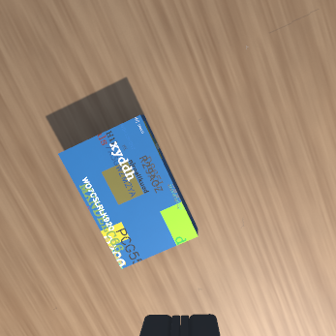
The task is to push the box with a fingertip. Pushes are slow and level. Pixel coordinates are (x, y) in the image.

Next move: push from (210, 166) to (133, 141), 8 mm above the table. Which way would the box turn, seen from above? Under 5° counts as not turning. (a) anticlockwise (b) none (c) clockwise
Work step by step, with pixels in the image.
In the image, it goes mostly left.
The center of mass is at (132, 193).
The push's line passes above the center of mass.
Pushing left, above the center of mass, turns it counterclockwise.
Answer: a
